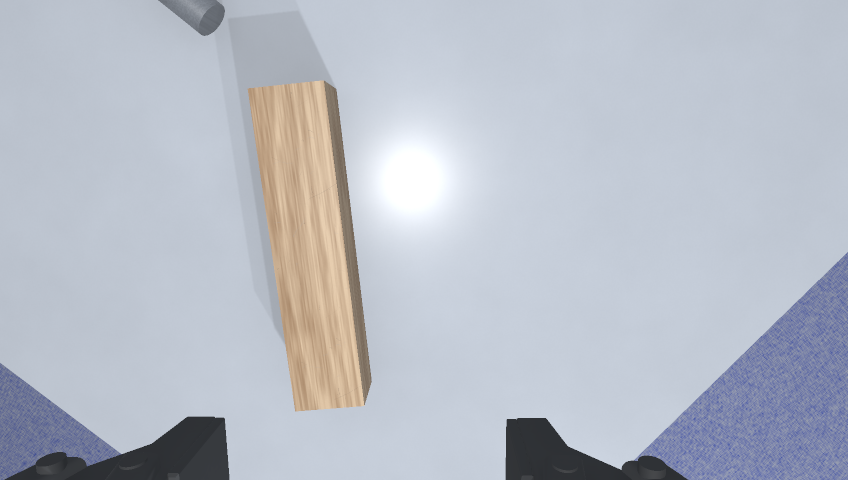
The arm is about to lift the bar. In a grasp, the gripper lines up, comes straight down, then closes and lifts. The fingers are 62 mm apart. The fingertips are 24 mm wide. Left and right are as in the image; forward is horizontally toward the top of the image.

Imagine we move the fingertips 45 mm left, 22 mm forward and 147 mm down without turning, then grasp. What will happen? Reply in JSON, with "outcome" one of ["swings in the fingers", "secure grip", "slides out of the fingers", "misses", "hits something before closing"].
{"outcome": "secure grip"}

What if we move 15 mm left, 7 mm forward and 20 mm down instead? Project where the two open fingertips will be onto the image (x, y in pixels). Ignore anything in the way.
[204, 393] and [439, 393]
